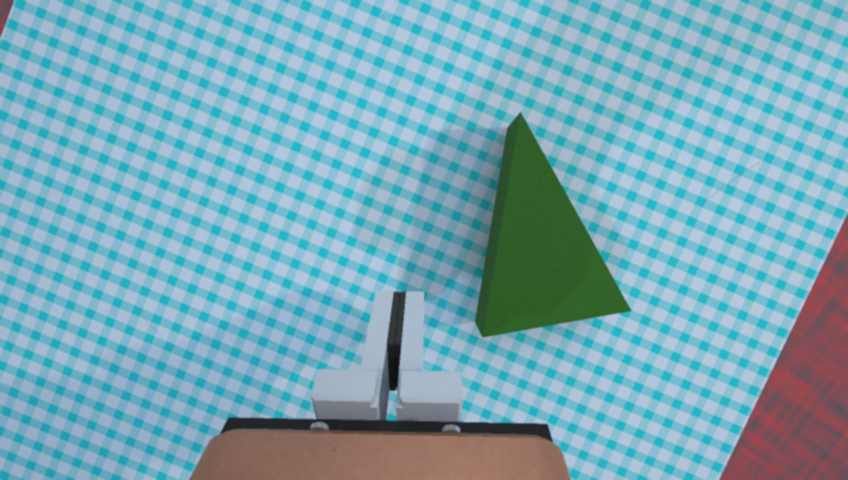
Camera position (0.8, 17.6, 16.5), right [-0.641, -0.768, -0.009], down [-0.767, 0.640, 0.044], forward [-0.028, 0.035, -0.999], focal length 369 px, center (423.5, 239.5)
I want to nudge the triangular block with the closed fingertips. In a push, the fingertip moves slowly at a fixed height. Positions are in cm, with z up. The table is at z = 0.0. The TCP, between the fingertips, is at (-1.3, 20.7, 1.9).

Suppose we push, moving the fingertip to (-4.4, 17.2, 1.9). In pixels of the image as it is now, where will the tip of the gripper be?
(519, 317)

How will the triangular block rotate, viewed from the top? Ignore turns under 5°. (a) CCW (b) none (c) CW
a

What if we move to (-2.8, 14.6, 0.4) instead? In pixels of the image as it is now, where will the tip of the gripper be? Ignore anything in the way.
(532, 242)

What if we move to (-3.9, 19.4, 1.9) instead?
(468, 341)
